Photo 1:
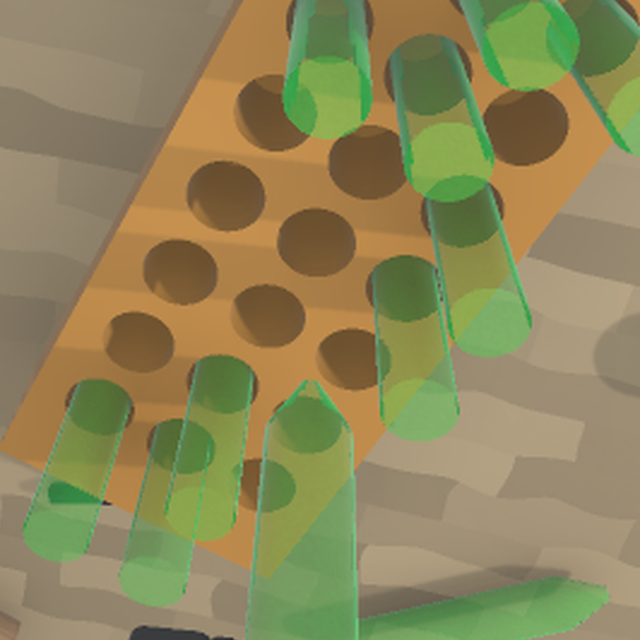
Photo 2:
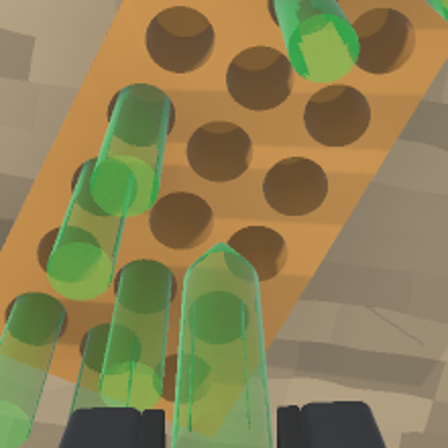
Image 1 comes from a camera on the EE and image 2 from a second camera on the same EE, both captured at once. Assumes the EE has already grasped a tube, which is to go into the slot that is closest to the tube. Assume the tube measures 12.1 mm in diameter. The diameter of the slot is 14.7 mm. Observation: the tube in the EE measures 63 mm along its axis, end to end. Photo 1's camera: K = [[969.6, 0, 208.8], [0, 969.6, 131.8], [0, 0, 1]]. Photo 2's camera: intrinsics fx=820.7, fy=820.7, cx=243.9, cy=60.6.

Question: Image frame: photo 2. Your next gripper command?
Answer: It's lined up and straight, so guide it straight in.
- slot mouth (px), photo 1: (316, 243)
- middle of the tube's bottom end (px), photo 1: (310, 387)
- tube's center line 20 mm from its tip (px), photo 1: (306, 488)
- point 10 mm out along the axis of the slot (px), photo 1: (315, 271)
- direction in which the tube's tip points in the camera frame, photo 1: [0.12, -0.40, 0.91]
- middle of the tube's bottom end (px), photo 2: (221, 250)
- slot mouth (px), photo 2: (219, 151)
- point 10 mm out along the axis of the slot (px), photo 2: (220, 171)
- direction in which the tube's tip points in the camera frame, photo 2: [-0.03, -0.30, 0.95]
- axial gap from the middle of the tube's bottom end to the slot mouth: 41.8 mm
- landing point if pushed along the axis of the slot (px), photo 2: (219, 151)
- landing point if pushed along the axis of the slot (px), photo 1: (316, 243)
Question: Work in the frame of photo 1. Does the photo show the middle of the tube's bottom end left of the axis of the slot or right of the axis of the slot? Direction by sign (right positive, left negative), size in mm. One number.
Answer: 0.0
